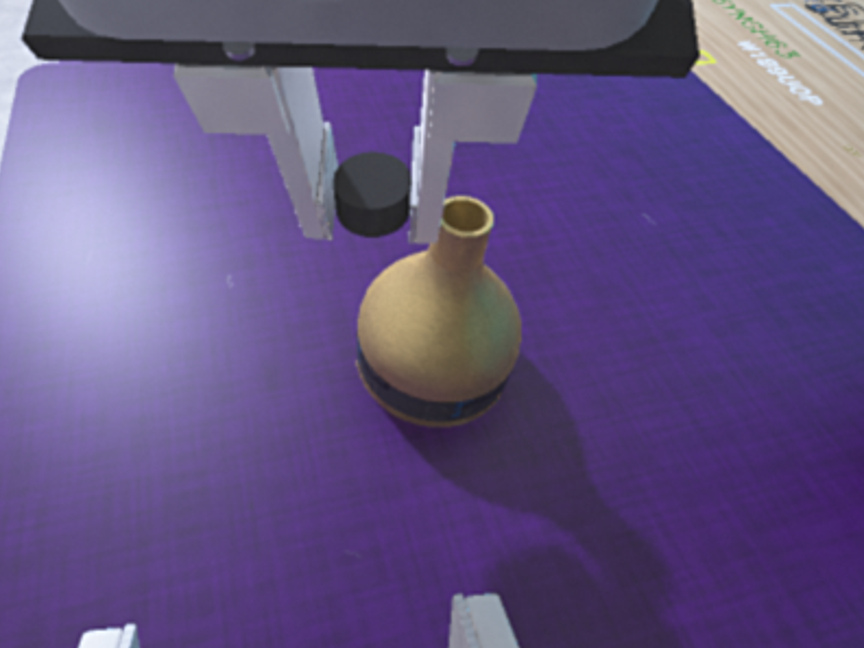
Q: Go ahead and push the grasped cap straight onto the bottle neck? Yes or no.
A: No. Swing the grasped cap's tail end 4° to the right and 5° away from the viewer, pivoting on its leading end. Move the grasped cap 26.2 mm to the right and 4.5 mm away from the viewer. Then guide it straight on.
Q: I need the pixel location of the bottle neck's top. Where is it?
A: (464, 215)
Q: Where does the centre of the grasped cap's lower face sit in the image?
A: (373, 209)
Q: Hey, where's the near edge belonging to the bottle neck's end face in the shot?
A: (463, 235)
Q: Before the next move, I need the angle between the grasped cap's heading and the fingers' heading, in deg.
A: 17
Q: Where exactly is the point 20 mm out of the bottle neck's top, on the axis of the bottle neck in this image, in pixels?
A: (477, 160)
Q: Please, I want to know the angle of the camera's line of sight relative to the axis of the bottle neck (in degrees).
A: 48
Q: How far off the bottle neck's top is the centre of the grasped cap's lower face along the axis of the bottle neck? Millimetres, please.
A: 1.3 mm
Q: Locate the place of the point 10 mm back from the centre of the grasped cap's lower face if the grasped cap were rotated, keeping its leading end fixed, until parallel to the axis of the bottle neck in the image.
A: (375, 182)
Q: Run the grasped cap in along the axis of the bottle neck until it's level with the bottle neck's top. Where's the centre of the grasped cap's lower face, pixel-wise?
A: (373, 212)
